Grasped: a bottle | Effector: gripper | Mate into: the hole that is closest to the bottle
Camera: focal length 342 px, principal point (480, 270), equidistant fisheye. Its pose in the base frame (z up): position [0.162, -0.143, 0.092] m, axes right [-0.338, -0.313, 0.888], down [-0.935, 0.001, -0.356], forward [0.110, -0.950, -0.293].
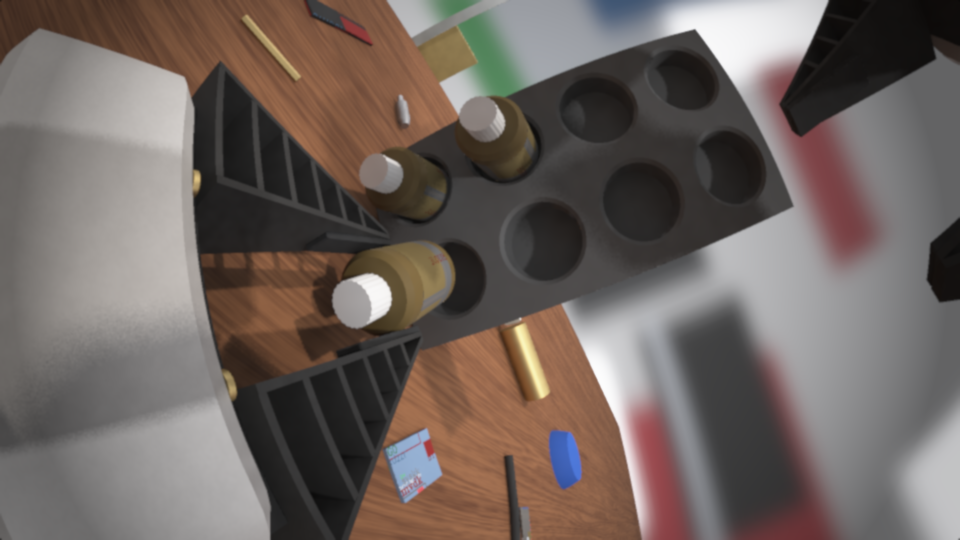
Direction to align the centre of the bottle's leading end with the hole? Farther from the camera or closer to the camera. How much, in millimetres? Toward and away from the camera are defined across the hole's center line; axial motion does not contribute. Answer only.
4.4 mm closer
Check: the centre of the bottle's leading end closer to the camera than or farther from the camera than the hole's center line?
Farther
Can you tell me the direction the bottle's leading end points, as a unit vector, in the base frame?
[0.17, -0.99, 0.00]
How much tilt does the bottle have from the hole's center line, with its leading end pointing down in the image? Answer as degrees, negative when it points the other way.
-9
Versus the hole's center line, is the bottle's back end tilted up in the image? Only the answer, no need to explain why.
No
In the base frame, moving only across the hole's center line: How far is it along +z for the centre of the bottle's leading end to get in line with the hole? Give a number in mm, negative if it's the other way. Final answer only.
3.2
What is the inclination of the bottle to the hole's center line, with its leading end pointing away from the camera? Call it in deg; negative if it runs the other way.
3
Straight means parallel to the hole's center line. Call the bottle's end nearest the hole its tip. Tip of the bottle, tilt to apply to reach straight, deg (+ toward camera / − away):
3°
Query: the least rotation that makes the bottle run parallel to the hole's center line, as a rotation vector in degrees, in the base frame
[0, 0, -10]
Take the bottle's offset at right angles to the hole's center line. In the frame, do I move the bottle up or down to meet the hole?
down
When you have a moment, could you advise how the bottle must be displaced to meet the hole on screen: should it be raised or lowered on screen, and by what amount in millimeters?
Lowered, 3.0 mm
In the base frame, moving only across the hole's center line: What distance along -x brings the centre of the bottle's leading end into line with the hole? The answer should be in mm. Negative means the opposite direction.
4.2
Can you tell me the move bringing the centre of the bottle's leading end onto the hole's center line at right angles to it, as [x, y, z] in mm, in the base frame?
[-4.2, 0.0, 3.2]
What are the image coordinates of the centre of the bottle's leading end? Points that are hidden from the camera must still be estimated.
(424, 273)
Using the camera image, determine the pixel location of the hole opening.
(447, 279)
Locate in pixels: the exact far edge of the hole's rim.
(414, 280)
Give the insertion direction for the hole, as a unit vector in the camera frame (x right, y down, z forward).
[0.31, 0.00, 0.95]
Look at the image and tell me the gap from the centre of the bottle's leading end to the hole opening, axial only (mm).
15.0
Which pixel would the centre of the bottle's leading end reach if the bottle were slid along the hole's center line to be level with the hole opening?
(438, 273)
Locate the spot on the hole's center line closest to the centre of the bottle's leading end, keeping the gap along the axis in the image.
(433, 279)
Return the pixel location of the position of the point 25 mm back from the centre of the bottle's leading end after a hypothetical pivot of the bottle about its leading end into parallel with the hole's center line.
(394, 274)
